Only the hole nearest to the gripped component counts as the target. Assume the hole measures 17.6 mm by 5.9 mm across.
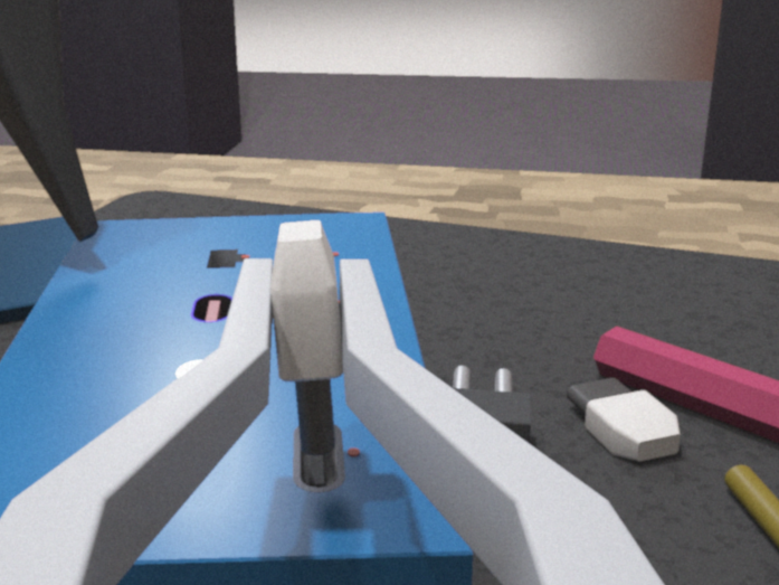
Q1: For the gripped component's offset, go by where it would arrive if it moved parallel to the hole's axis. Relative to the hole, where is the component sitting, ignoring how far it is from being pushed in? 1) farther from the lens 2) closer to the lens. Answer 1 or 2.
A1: 2

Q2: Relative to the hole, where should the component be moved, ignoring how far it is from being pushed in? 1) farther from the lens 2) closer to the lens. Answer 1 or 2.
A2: 1

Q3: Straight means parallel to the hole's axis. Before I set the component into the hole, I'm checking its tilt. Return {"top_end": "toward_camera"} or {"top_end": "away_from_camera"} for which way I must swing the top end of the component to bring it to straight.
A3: {"top_end": "toward_camera"}

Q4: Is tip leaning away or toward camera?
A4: toward

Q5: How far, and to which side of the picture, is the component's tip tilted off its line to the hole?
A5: 3.1° to the right

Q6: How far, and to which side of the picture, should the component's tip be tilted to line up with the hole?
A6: 3.1° to the left
